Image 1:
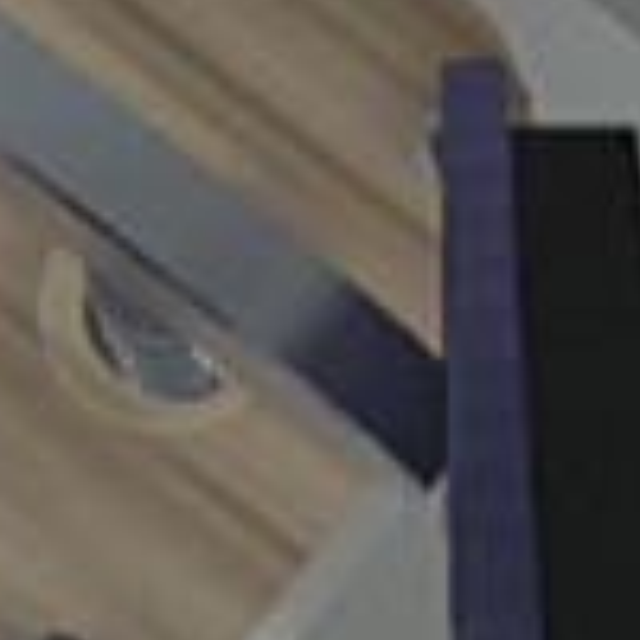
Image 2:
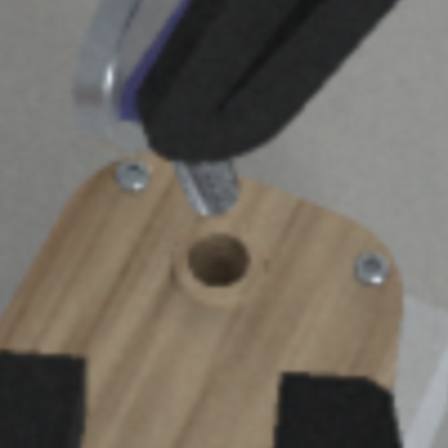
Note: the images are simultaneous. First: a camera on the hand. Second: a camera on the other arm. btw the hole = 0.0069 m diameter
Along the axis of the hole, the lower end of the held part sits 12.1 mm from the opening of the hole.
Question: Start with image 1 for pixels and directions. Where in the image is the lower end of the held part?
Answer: (183, 331)
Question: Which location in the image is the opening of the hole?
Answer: (163, 307)
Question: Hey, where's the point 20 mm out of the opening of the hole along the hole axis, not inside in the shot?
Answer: (135, 349)
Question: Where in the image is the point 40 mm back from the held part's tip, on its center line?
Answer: (151, 200)
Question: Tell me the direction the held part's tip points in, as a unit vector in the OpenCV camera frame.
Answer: [-0.03, 0.20, 0.98]
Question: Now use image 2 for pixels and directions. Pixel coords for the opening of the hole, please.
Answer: (218, 260)
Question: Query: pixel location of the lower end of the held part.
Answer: (214, 193)
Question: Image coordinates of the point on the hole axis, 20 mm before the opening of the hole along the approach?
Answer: (217, 166)
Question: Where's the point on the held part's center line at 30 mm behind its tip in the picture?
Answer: (154, 44)
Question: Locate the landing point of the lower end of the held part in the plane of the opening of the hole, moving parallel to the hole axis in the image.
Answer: (215, 249)
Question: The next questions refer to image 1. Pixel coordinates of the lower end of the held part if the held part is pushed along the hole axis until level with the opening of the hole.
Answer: (196, 307)
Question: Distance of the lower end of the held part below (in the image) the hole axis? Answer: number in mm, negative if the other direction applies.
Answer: 0.0
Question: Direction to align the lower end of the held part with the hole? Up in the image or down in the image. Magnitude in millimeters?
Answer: 0.0 mm
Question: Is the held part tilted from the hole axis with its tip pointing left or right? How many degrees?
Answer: Left, 1°
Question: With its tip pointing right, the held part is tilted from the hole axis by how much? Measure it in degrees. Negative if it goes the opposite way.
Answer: -1
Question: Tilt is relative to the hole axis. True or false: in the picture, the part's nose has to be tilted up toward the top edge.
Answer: True
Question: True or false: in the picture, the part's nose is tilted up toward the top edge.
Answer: False
